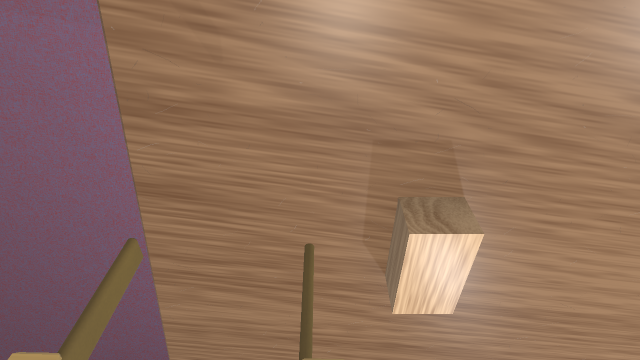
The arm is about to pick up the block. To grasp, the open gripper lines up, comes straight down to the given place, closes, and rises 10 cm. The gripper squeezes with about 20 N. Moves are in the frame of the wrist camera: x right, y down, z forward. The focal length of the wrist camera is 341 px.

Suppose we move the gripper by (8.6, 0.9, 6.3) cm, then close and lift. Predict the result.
A finger hits the block on the way in.
